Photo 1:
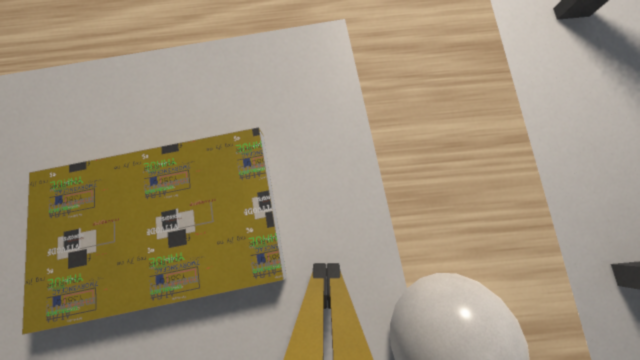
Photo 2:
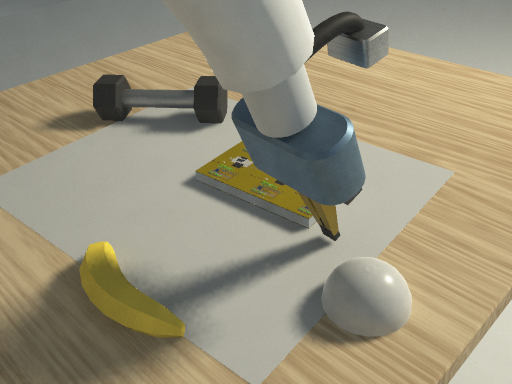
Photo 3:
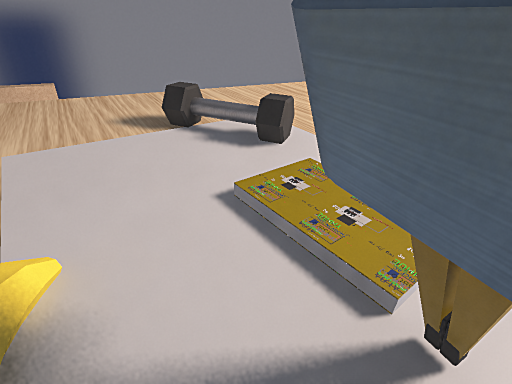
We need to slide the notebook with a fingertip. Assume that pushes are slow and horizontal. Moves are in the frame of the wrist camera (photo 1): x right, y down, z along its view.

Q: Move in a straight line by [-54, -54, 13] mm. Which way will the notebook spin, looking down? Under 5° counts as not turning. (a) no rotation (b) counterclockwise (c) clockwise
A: b
